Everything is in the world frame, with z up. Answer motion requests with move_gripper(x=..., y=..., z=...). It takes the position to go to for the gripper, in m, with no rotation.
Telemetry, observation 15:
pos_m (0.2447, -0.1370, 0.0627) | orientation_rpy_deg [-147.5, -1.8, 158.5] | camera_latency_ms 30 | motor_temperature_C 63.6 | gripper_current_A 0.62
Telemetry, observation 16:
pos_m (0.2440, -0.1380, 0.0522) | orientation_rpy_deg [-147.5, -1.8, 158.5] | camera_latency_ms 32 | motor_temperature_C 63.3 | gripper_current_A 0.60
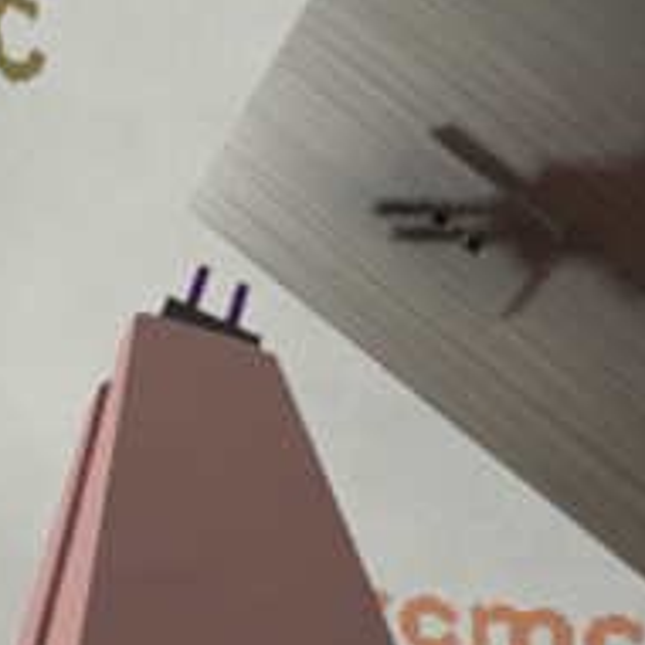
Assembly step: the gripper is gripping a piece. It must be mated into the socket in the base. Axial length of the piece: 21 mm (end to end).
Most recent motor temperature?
63.3 C

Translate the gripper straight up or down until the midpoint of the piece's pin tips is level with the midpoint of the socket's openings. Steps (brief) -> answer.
Now at (0.2440, -0.1380, 0.0522)
Move by (0.0000, 0.0000, -0.0095)
x: 0.2440 + 0.0000 = 0.2440
y: -0.1380 + 0.0000 = -0.1380
z: 0.0522 - 0.0095 = 0.0427
=> move_gripper(x=0.2440, y=-0.1380, z=0.0427)

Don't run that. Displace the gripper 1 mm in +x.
move_gripper(x=0.2450, y=-0.1380, z=0.0522)
